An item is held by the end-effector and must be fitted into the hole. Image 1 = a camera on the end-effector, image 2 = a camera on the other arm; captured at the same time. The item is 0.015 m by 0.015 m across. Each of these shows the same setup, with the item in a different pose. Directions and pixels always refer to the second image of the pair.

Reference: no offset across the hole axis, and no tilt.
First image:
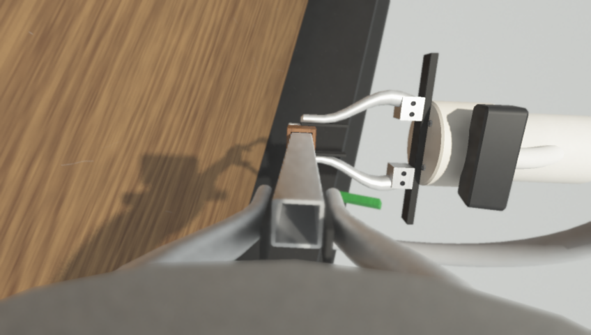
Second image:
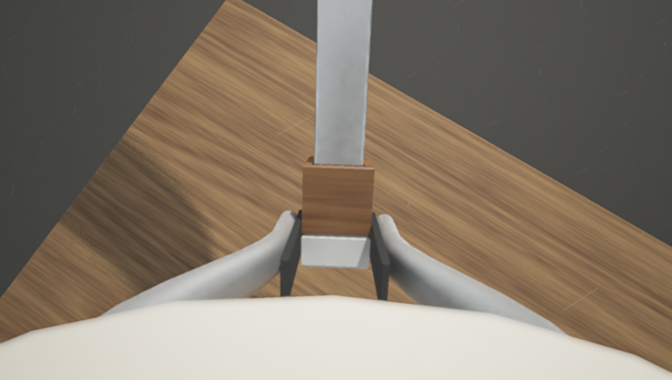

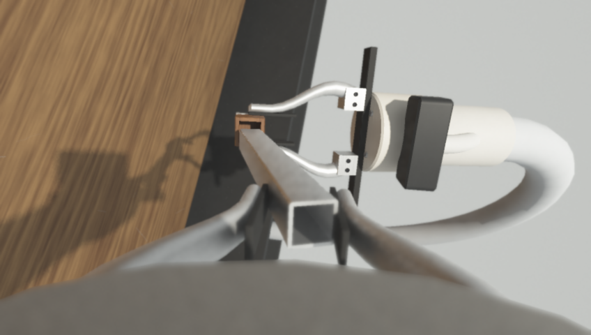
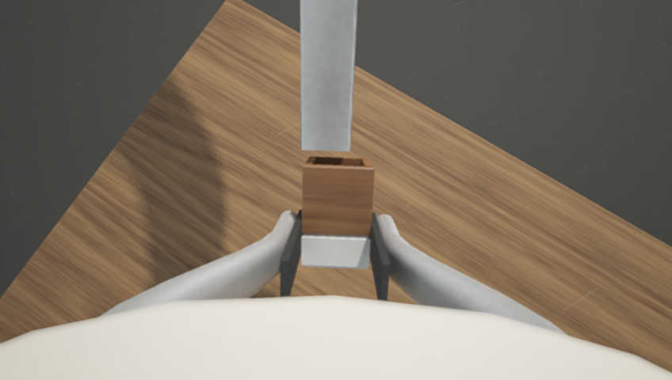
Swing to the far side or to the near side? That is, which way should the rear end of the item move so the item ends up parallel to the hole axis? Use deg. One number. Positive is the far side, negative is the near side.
7
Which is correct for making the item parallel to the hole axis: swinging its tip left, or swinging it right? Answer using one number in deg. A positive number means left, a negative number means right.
0
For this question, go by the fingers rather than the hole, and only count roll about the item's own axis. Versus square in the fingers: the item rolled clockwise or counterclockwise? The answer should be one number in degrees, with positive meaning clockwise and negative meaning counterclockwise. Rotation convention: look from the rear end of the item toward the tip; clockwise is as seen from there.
0
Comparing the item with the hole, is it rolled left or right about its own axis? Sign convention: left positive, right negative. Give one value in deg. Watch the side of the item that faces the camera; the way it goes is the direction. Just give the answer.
-1

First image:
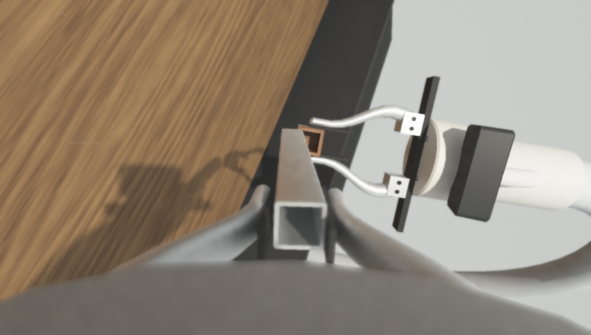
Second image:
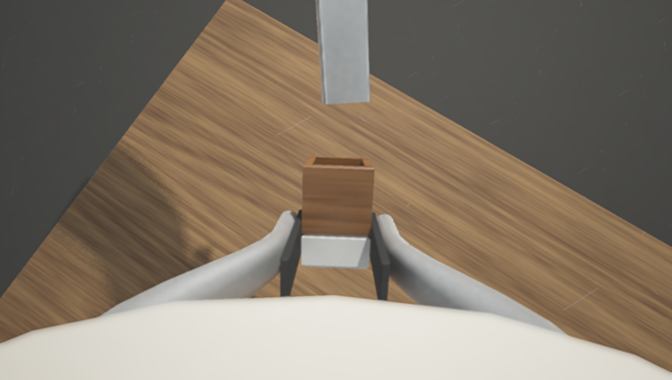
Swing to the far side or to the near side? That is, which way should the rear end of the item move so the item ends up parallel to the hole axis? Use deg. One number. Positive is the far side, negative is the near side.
3
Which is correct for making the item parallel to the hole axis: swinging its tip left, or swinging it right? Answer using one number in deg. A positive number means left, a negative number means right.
5
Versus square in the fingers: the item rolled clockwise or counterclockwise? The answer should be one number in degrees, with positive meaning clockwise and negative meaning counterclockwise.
0
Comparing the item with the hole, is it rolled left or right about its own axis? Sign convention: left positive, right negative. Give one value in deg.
-7
